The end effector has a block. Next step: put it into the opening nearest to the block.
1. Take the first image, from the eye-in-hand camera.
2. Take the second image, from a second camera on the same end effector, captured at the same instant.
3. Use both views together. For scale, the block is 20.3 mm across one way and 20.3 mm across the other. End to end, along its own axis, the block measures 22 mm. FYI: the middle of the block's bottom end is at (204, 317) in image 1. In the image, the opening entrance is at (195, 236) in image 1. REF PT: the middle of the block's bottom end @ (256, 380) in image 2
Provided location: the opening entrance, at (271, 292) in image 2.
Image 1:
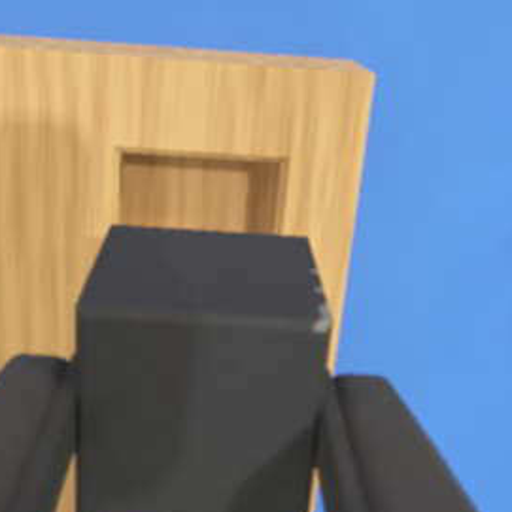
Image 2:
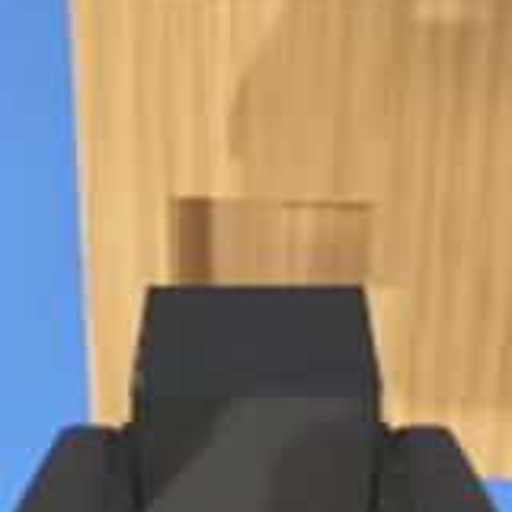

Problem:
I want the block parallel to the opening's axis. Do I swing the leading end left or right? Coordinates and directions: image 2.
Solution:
Right
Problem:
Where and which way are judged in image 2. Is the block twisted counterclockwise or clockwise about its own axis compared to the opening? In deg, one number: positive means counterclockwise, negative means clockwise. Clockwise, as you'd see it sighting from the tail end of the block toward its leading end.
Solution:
1
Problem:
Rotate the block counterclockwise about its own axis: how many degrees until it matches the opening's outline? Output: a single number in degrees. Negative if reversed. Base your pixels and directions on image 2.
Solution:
-1
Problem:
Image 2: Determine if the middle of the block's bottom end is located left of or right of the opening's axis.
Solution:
Left
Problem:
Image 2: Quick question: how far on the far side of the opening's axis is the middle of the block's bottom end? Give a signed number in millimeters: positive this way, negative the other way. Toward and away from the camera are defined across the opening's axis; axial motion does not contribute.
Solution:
-1.0
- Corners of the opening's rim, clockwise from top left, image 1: (119, 153), (282, 164), (266, 312), (114, 304)
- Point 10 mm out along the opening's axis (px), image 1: (197, 261)
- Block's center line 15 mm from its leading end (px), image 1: (199, 385)
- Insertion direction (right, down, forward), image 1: [-0.04, -0.35, 0.93]
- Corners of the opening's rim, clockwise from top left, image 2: (176, 199), (371, 204), (361, 380), (179, 374)
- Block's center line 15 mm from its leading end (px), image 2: (256, 456)
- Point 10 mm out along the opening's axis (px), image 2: (268, 329)
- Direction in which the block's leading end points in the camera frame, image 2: [0.00, -0.49, 0.87]
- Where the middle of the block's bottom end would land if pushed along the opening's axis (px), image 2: (266, 283)
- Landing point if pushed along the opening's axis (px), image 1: (199, 243)
